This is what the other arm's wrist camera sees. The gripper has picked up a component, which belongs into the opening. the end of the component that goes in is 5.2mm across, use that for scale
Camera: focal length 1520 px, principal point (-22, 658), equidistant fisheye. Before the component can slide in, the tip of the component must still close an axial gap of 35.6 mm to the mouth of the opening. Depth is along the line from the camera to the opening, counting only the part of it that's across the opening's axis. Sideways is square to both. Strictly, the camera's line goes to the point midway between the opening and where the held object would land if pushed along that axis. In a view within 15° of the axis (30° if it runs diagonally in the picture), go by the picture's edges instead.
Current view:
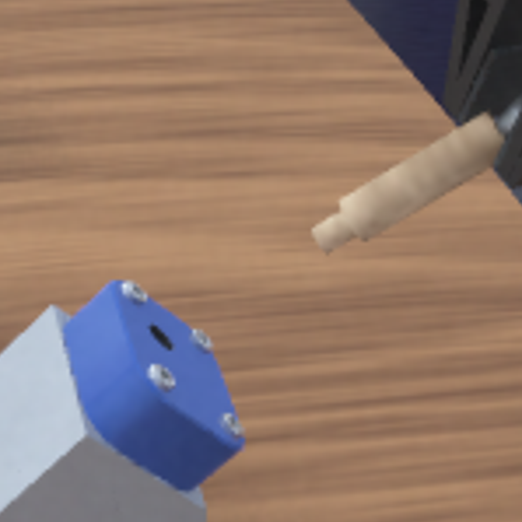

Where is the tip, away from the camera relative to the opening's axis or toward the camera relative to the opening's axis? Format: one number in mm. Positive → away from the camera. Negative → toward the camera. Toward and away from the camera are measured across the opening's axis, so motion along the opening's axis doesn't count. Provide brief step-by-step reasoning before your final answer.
Tip at (319, 241), opening at (161, 337)
Gap along the axis ≈ 35.6 mm
Pushed straight in, it lands at (175, 368)
Its miss has a component of 10.4 px toward the camera
Scale that way ≈ 1.73 px/mm
Offset = 10.4 / 1.73 = 6.0 mm
So: -6.0
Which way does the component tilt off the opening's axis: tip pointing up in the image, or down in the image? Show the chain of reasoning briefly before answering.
Tip at (319, 241)
30 mm back along its center line: (465, 153)
If it were straight, that would be at (448, 129)
The difference has a component of 29.0 px down in the image
At about 5.99 px/mm, that's 29.0 / 5.99 = 4.8 mm
Its rear end leans asin(4.8 / 30) = 9° that way, so its tip points up in the image
So: Up
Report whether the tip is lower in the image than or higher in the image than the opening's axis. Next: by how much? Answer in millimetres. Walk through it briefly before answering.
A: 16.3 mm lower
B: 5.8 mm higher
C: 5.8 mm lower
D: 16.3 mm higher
Tip at (319, 241), opening at (161, 337)
Gap along the axis ≈ 35.6 mm
Pushed straight in, it lands at (175, 368)
Its miss has a component of 31.7 px down in the image
Scale that way ≈ 5.49 px/mm
Offset = 31.7 / 5.49 = 5.8 mm
So: C
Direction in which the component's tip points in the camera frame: [-0.75, 0.41, 0.52]
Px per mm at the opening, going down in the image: 5.4
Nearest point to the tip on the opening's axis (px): (302, 212)
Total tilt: 9°
